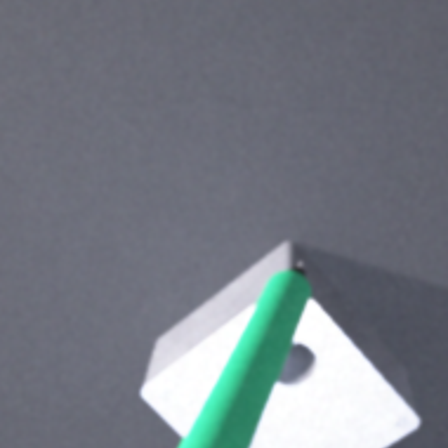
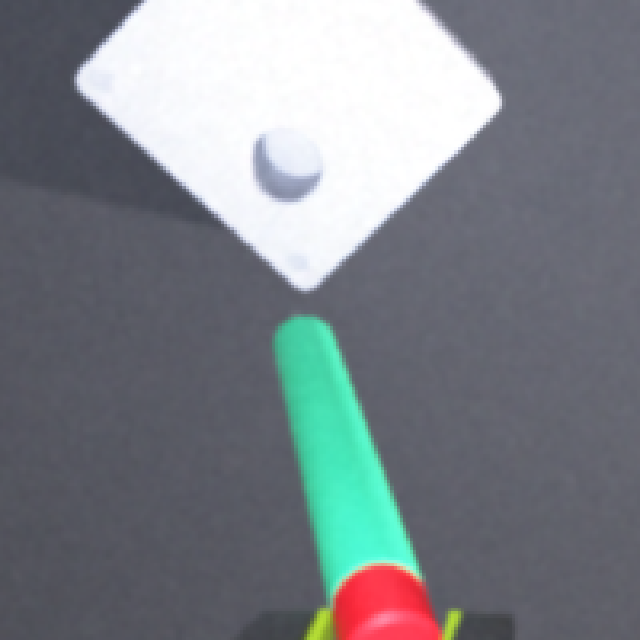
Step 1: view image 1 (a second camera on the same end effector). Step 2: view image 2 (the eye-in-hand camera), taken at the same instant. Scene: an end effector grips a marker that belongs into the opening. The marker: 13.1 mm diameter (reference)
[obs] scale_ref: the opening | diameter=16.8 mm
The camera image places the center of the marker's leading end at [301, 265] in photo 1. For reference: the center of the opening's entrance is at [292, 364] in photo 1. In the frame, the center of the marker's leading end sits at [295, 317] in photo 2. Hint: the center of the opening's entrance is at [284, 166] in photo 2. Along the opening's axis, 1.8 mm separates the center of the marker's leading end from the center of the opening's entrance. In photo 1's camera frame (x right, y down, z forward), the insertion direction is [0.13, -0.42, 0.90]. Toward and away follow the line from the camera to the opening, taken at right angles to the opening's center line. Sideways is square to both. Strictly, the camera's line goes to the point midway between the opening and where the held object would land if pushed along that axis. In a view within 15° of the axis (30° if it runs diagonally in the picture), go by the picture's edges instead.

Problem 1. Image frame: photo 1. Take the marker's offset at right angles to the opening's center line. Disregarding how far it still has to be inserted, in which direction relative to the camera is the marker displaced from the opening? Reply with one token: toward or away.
toward
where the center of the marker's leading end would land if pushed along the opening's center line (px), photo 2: [296, 314]
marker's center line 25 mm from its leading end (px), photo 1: [285, 297]
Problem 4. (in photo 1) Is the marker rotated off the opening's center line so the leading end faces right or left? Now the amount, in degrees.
11° right
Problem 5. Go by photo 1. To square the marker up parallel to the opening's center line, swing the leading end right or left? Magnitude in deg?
11° left
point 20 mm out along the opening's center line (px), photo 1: [292, 396]
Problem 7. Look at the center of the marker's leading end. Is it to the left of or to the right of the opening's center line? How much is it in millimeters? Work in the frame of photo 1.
4 mm right
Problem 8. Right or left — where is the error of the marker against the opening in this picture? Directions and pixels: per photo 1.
Right
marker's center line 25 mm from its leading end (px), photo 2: [305, 350]
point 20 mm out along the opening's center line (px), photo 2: [274, 183]
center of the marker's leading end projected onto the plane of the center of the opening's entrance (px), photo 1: [300, 262]
